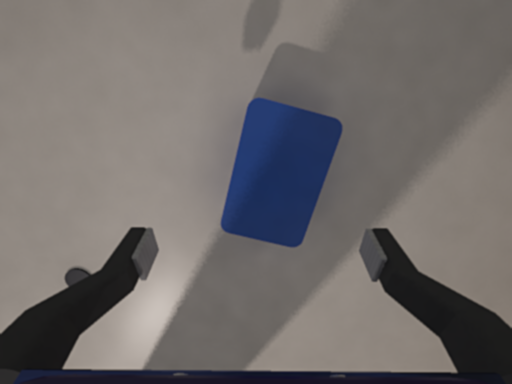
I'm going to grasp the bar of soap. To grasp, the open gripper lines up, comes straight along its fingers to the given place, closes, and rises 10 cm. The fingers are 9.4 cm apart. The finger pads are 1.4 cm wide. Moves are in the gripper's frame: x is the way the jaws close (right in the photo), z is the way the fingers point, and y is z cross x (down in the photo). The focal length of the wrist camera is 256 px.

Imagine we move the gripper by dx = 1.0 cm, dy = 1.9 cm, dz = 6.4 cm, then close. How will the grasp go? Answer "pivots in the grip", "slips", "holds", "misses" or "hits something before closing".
holds

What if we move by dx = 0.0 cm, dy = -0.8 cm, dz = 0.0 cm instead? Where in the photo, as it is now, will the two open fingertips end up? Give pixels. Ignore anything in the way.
(152, 224) and (366, 225)

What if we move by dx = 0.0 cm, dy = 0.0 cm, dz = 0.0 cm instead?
(156, 238) and (362, 239)
